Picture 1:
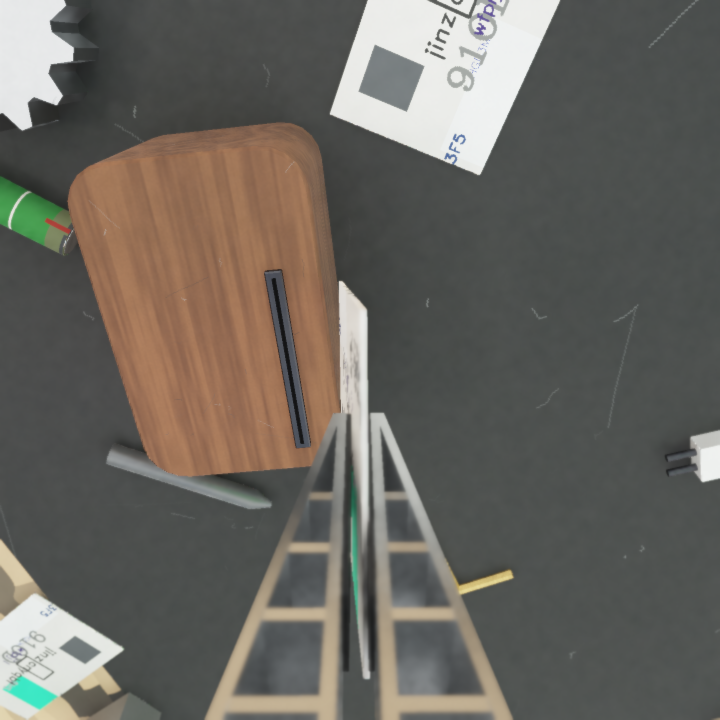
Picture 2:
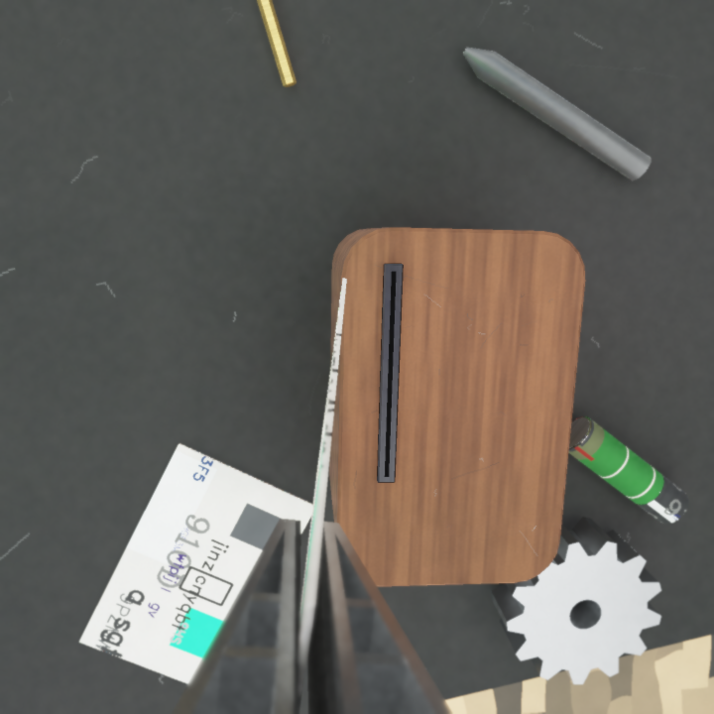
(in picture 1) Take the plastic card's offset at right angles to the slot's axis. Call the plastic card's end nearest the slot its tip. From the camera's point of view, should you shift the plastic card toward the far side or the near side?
The far side
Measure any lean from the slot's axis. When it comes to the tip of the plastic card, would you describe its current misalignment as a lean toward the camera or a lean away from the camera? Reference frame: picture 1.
Away
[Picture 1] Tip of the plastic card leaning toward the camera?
No
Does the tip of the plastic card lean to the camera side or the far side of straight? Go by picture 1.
It leans to the far side, by 18°.
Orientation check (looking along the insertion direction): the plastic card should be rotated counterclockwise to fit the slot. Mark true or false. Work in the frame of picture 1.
True
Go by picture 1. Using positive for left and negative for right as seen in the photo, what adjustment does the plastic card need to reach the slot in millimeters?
+15.4 mm
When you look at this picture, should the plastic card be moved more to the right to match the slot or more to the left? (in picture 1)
left
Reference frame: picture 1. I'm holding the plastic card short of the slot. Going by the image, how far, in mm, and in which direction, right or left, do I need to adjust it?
15.4 mm, left
